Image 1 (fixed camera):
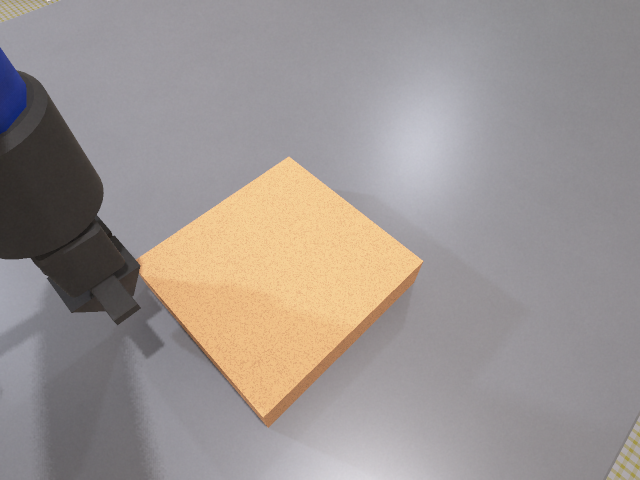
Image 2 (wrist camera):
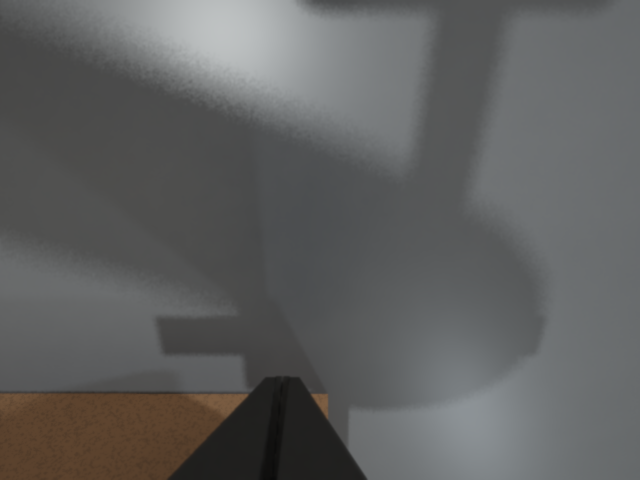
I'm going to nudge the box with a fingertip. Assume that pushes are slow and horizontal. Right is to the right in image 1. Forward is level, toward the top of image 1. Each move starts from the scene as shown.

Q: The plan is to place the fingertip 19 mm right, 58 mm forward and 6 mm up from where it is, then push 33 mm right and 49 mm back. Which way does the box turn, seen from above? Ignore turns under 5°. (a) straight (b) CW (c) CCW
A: c

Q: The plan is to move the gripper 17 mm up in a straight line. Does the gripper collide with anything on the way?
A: No

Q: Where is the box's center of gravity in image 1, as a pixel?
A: (279, 273)

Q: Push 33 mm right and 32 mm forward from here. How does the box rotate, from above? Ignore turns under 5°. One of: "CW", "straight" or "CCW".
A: CW

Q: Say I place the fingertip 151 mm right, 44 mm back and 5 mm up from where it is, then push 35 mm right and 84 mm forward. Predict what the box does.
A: It slides, and turns counterclockwise by about 15° (seen from above).

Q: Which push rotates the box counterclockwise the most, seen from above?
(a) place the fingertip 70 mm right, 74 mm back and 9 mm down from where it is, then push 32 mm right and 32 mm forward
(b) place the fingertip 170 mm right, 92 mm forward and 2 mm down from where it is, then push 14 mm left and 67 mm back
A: (a)

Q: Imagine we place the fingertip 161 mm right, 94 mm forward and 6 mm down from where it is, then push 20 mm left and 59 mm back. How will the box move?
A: It slides, and turns clockwise by about 10° (seen from above).

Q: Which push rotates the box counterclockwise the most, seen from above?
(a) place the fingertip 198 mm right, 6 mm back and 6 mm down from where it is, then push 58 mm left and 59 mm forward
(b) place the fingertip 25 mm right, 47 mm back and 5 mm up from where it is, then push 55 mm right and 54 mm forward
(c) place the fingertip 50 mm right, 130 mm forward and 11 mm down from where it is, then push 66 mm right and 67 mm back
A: (a)

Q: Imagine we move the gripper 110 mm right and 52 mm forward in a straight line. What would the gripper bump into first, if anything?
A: The box

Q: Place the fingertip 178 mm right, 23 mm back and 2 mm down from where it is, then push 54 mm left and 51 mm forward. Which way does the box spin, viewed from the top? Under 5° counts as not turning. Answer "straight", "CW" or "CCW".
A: CCW
